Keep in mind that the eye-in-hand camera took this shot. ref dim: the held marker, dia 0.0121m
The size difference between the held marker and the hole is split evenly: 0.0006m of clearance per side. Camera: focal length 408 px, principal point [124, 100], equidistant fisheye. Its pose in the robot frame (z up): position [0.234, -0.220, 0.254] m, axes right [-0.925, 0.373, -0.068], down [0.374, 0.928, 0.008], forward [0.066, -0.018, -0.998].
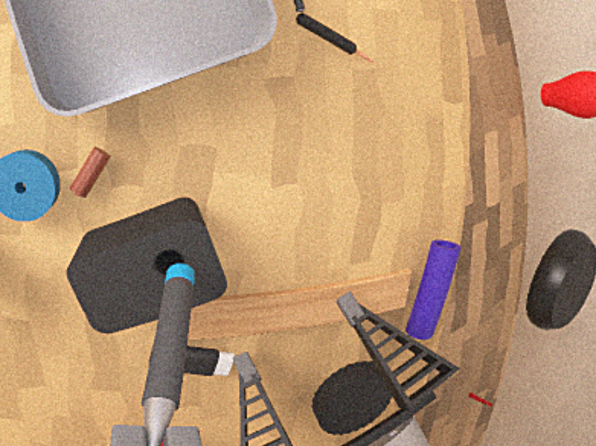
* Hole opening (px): [170, 264]
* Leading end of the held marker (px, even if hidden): [180, 272]
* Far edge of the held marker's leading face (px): [182, 280]
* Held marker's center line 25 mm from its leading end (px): [175, 314]
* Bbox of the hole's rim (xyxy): [155, 251, 184, 277]
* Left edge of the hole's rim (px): [155, 266]
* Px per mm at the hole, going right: 2.2
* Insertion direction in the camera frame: [0.07, -0.01, 1.00]
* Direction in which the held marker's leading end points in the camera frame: [0.20, -0.32, 0.93]
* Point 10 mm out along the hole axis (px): [170, 273]
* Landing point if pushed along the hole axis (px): [179, 264]
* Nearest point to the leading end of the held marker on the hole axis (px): [170, 272]
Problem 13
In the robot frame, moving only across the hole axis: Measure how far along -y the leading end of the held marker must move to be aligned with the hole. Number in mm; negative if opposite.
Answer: 1.7
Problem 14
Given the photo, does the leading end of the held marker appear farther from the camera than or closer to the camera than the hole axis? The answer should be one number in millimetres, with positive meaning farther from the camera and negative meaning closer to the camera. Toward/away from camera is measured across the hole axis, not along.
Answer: 0.7
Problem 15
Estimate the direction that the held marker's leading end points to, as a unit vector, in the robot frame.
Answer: [-0.24, -0.24, -0.94]
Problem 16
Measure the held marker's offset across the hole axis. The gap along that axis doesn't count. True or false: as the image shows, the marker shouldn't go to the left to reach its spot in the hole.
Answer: False
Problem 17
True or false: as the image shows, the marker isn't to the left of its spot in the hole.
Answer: True
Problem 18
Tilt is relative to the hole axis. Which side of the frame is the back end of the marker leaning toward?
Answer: Left
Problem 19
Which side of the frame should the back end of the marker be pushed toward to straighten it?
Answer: Right
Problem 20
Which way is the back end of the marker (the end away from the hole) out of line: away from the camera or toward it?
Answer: Away from the camera
